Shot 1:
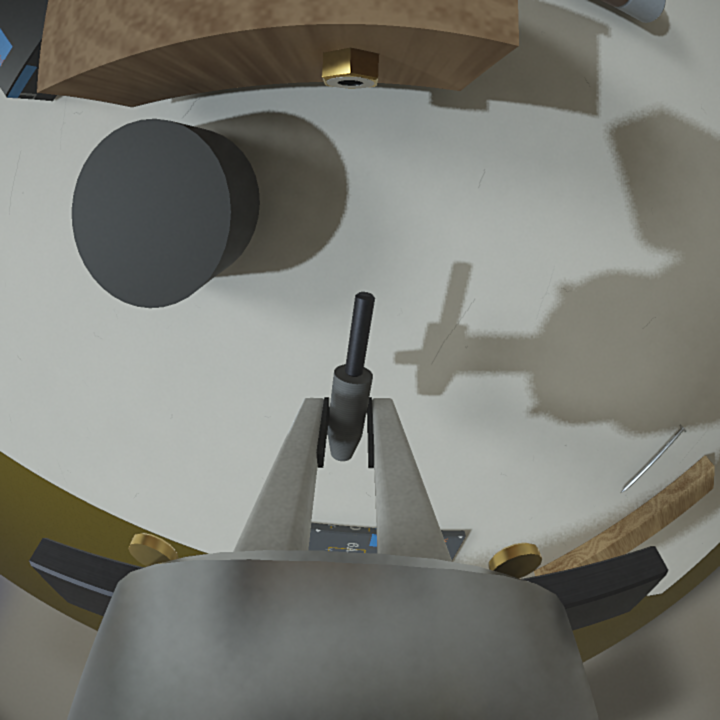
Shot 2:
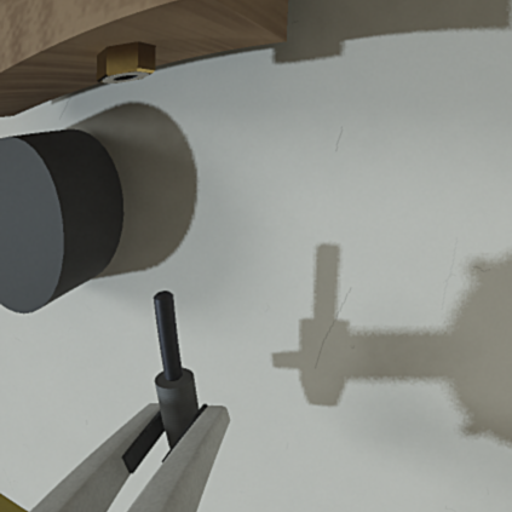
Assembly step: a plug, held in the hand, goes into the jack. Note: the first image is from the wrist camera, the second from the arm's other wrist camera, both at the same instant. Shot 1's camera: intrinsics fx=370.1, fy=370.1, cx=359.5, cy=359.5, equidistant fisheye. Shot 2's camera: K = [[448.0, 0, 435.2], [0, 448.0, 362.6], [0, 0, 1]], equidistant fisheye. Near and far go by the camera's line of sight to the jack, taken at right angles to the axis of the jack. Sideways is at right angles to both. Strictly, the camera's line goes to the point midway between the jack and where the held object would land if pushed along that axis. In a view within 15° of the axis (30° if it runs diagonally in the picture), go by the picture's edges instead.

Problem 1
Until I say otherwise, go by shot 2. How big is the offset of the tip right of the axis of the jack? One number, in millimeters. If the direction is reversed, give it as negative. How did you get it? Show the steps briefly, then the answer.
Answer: Tip at [163, 293], jack at [125, 77]
Gap along the axis ≈ 40.3 mm
Pushed straight in, it lands at [143, 72]
Its miss has a component of 18.3 px right
Scale that way ≈ 5.57 px/mm
Offset = 18.3 / 5.57 = 3.3 mm
Answer: 3.3

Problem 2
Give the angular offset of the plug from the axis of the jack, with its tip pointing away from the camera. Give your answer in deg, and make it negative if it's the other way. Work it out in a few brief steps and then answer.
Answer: Tip at [163, 293]
30 mm back along its center line: [183, 425]
If it were straight, that would be at [195, 427]
The difference has a component of 4.7 px away from the camera
At about 2.48 px/mm, that's 4.7 / 2.48 = 1.9 mm
Its tail end leans asin(1.9 / 30) = 4° that way, so its tip points towards the camera
Answer: -4

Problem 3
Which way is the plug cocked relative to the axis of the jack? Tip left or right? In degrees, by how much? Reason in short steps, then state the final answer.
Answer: Tip at [163, 293]
30 mm back along its center line: [183, 425]
If it were straight, that would be at [195, 427]
The difference has a component of 11.0 px left
At about 4.44 px/mm, that's 11.0 / 4.44 = 2.5 mm
Its tail end leans asin(2.5 / 30) = 5° that way, so its tip points right
Answer: Right, 5°

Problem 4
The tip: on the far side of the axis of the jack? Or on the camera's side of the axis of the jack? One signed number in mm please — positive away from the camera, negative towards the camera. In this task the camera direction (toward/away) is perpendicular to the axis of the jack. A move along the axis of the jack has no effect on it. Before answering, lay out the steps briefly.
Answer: Shot 2: tip at [163, 293], jack at [125, 77]
Shot 1: tip at [365, 293], jack at [350, 82]
Let g be the gap along the axis, d the offset away from shot 2's camera, and s the offset to the right in shot 2
s ≈ 3.3 mm
In shot 2 it looks 39.1 mm out along the axis: 0.98 g + 0.19 d = 39.1
In shot 1 it looks 4.1 mm across the axis (right is positive): -0.57 d + 0.82 s = 4.1
Solving: g = 40.4 mm, d = -2.4 mm
Answer: -2.4

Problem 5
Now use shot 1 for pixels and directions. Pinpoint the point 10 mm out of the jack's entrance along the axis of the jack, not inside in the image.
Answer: [348, 134]

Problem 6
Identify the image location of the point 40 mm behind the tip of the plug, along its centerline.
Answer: [342, 449]

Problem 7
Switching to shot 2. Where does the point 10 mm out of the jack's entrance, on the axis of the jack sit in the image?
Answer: [126, 131]

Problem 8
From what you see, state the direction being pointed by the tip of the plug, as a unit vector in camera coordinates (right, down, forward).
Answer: [0.14, -0.88, -0.46]

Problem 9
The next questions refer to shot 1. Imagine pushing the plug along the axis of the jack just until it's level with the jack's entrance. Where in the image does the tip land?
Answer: [373, 83]
